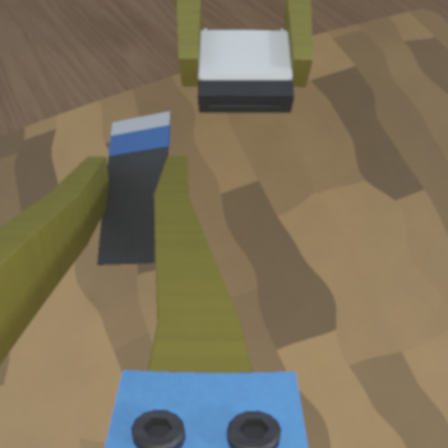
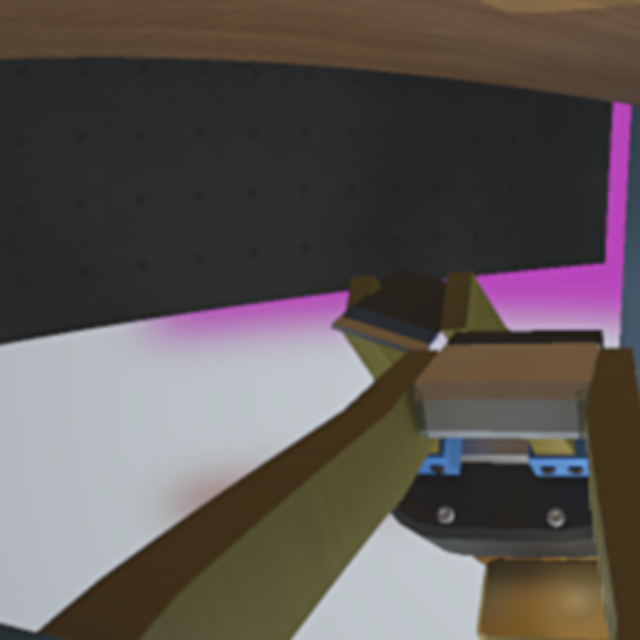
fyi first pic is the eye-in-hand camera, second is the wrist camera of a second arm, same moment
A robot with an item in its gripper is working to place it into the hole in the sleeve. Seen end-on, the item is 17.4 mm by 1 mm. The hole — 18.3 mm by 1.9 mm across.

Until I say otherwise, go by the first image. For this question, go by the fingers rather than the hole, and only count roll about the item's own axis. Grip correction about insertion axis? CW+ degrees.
+19°
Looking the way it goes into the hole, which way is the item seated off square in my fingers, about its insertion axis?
Counterclockwise
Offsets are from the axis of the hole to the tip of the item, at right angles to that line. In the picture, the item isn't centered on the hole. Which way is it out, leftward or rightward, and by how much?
Leftward, 27.1 mm
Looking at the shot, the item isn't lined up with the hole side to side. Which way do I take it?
Right
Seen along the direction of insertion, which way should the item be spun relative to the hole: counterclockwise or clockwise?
It should be spun clockwise.
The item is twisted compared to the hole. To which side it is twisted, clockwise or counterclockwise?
Counterclockwise
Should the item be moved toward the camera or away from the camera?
toward the camera
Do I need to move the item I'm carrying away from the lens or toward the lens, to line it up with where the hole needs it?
I need to move it toward the lens.
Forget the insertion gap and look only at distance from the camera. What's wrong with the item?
Too far from the camera.
